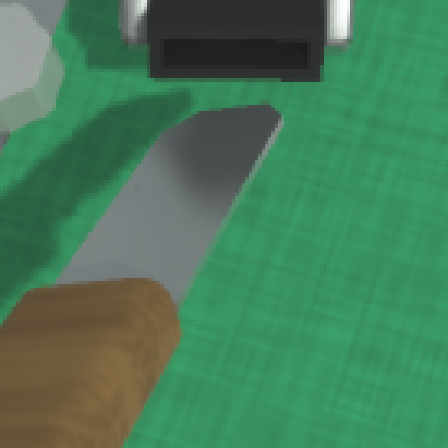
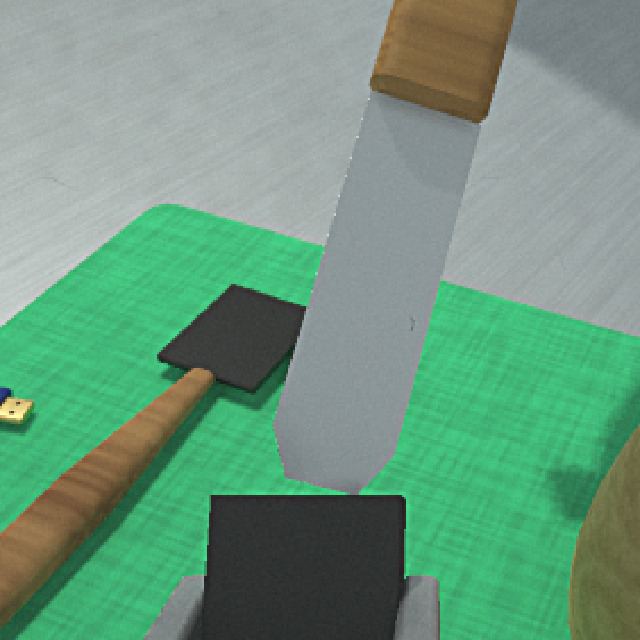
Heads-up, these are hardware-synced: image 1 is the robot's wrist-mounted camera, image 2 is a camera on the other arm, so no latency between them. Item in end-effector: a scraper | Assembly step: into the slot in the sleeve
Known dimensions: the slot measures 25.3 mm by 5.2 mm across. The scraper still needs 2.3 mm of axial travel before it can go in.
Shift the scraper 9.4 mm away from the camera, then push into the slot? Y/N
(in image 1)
No. That move goes the wrong way. Swing the scraper's rear end 14° right, pivoting on its tip. Roll it 14° clockwise, as seen from its rear end. Move the scraper 9.4 mm toward the camera. Then push it straight in.
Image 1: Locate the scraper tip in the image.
[234, 108]
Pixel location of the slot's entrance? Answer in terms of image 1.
[235, 53]
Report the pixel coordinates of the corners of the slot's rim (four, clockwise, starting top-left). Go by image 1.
[161, 38], [309, 40], [308, 68], [162, 66]
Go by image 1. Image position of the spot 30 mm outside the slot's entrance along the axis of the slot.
[232, 127]
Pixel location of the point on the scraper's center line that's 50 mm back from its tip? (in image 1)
[149, 242]
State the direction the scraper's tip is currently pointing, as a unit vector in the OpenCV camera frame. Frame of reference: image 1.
[0.22, -0.36, 0.91]
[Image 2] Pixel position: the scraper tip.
[320, 486]
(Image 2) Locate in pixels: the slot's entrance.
[310, 497]
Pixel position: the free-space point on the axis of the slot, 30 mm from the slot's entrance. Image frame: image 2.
[319, 315]
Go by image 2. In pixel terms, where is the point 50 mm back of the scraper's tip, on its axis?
[396, 213]
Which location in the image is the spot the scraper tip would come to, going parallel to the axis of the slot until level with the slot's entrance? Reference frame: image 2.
[320, 500]
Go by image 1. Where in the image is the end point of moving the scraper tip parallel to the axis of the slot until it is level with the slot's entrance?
[235, 103]
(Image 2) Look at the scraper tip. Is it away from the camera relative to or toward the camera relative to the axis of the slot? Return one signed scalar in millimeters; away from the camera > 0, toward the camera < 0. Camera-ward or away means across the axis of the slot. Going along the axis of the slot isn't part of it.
9.3
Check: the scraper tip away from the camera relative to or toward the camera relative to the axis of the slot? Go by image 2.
Away
